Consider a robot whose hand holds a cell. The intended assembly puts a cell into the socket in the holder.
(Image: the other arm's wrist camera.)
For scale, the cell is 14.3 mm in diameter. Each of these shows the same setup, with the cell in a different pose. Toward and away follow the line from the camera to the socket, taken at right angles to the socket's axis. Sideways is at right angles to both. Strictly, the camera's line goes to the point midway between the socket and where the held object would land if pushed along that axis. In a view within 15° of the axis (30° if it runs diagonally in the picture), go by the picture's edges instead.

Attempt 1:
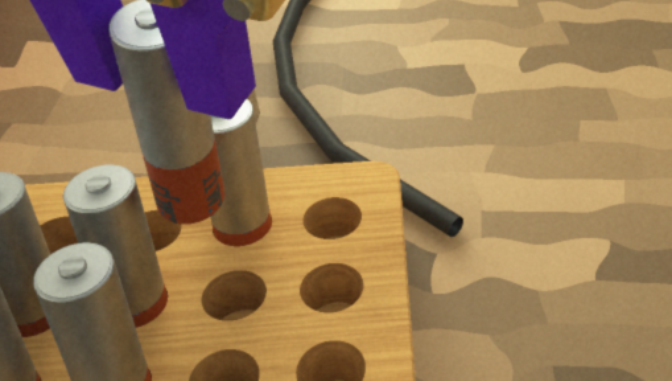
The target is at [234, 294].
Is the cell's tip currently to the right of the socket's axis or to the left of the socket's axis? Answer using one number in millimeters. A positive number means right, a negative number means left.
-4.5
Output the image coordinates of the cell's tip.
[190, 198]
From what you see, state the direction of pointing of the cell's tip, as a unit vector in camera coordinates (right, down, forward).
[-0.05, 0.73, 0.69]

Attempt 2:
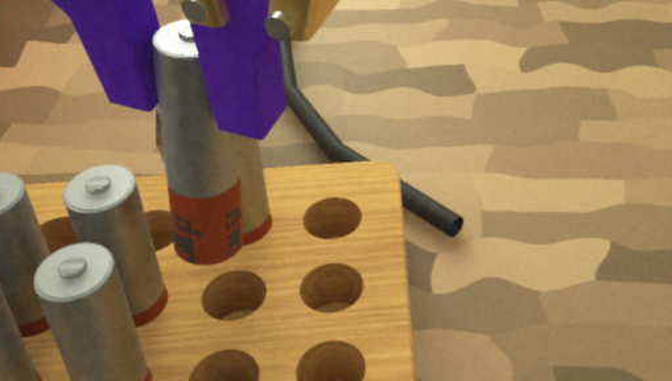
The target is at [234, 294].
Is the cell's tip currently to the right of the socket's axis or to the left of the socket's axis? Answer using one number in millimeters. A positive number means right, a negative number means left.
-2.8
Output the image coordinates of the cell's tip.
[209, 242]
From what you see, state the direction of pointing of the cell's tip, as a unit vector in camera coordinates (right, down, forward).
[-0.07, 0.86, 0.51]

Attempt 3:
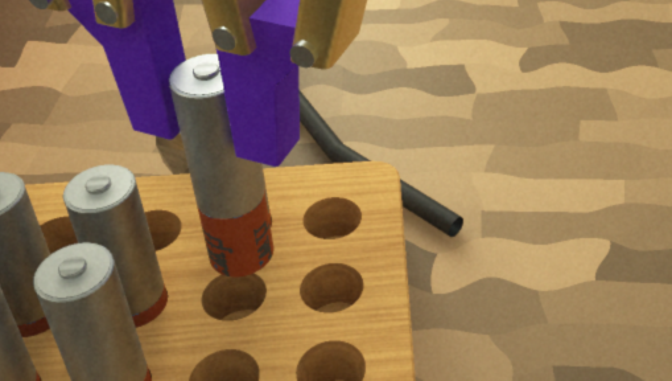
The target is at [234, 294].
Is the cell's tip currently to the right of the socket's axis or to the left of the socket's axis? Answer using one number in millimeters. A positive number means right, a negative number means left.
3.5
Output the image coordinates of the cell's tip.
[241, 253]
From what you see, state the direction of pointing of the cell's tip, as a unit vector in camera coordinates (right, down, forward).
[0.01, 0.81, 0.58]

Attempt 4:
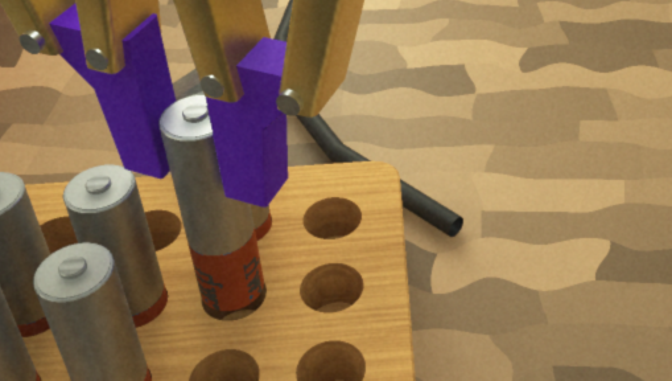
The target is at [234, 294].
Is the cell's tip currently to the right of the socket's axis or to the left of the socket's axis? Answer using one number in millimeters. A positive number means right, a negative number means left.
0.0
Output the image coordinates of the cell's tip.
[232, 286]
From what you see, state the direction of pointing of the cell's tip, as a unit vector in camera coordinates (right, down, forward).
[0.01, 0.81, 0.58]

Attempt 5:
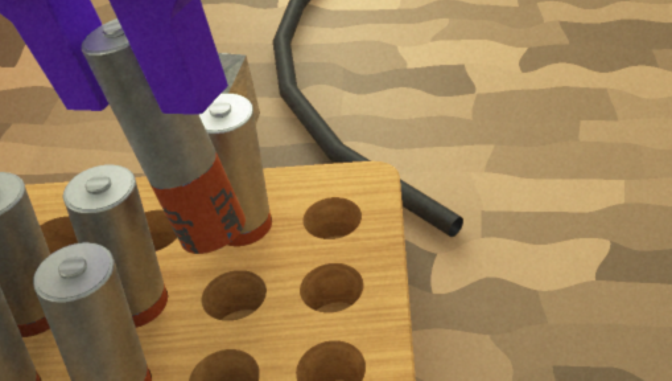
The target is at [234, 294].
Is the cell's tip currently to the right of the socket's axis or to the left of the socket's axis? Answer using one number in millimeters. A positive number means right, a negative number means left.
-1.4
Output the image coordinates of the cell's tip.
[213, 231]
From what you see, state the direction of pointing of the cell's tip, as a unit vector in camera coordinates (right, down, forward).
[0.22, 0.83, 0.51]

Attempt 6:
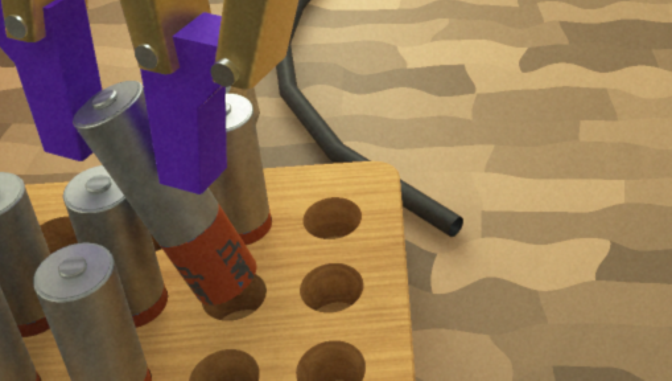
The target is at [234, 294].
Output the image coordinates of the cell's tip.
[227, 280]
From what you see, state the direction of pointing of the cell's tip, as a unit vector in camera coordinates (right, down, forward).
[0.34, 0.80, 0.50]

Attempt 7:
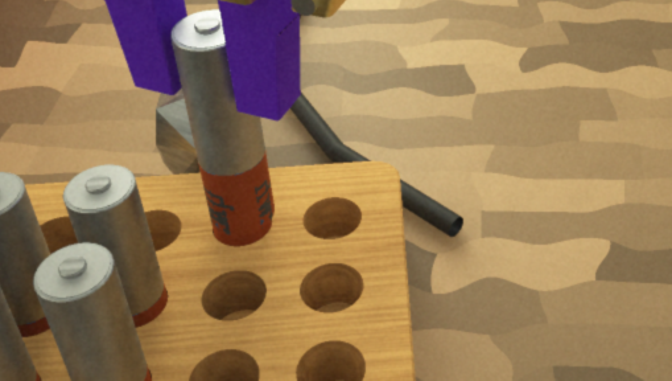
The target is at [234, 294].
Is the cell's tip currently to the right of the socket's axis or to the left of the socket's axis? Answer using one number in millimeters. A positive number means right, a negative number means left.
5.4
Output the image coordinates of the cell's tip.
[243, 213]
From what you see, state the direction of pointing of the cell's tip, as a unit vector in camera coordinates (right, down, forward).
[0.01, 0.81, 0.58]

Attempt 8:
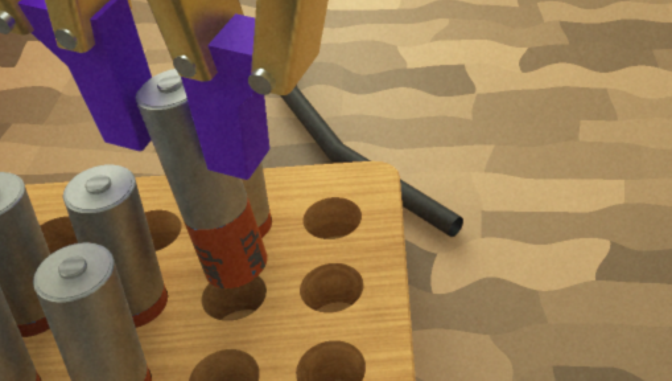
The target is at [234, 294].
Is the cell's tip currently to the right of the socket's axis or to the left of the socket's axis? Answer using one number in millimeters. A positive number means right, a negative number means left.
1.9
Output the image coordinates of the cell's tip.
[236, 265]
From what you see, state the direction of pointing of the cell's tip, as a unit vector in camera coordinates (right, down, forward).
[0.14, 0.83, 0.54]
